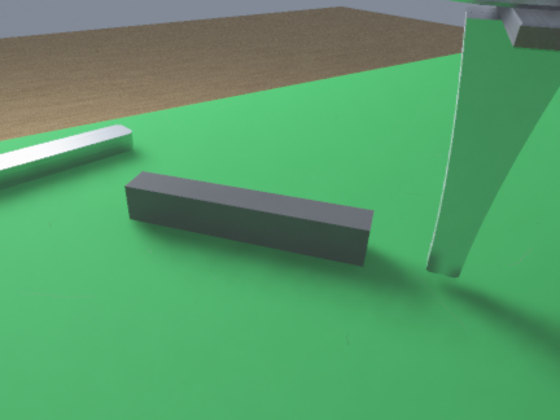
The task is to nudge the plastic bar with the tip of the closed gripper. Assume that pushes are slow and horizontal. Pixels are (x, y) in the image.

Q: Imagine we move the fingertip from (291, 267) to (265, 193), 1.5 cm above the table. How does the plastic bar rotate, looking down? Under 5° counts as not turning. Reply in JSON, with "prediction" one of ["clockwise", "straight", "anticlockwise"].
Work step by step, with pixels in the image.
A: In the image, it goes mostly up.
The center of mass is at (243, 215). Projected to the push's height, it's at (243, 209).
The push's line passes right of the center of mass.
Pushing up, right of the center of mass, turns it counterclockwise.
Answer: {"prediction": "anticlockwise"}
